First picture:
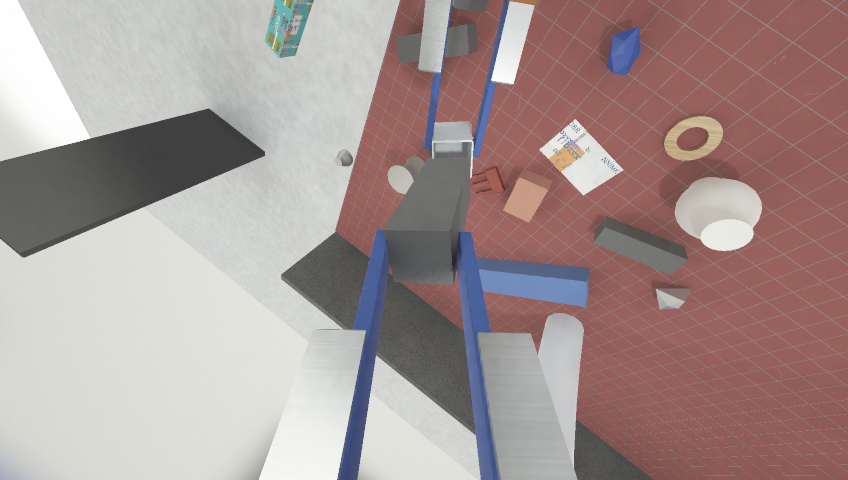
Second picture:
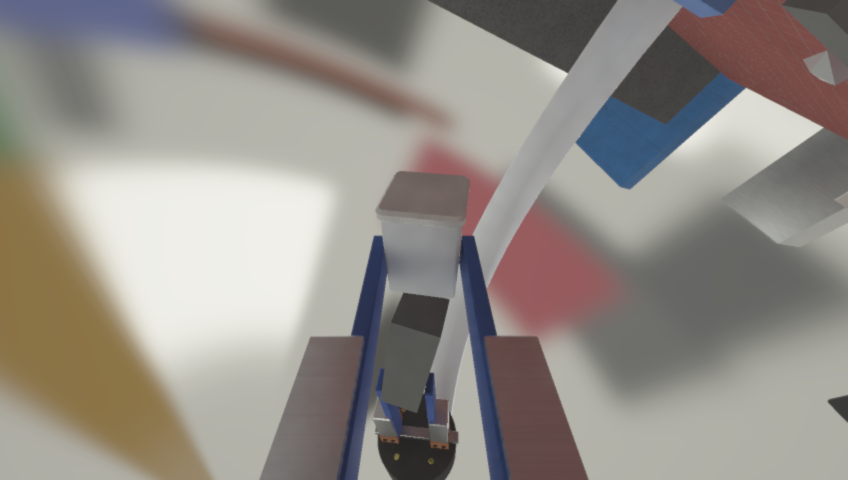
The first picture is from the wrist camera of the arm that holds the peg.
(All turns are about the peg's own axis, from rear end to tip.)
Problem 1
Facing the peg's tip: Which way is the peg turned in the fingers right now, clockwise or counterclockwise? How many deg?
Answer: 7° clockwise
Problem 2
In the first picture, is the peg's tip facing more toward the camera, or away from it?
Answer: Away
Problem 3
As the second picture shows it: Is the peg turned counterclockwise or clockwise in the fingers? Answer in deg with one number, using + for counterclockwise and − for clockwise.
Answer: -7
